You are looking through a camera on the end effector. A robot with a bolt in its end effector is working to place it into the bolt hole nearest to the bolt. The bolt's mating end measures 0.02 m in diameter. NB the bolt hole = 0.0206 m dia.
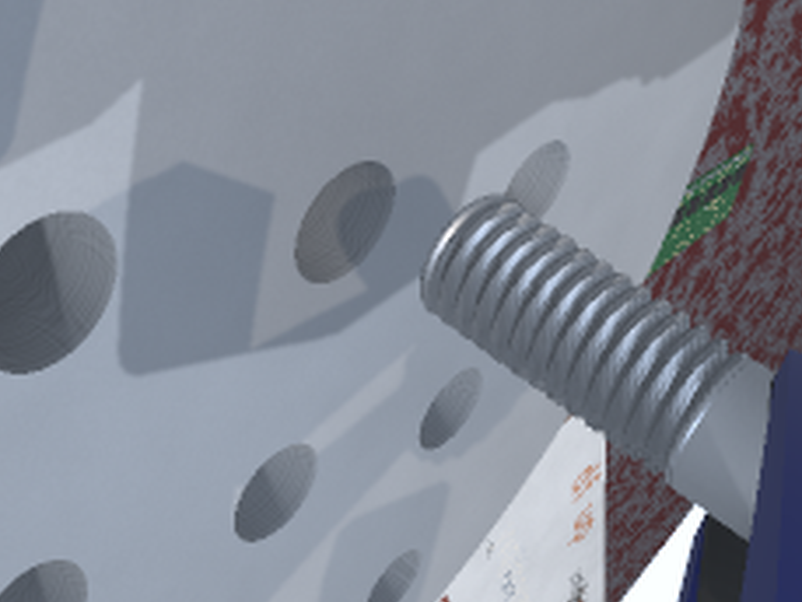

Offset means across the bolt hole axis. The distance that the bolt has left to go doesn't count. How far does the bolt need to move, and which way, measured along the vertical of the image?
6 mm toward the bottom
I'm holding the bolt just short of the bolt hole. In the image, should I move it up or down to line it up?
down
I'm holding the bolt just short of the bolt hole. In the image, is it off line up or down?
up
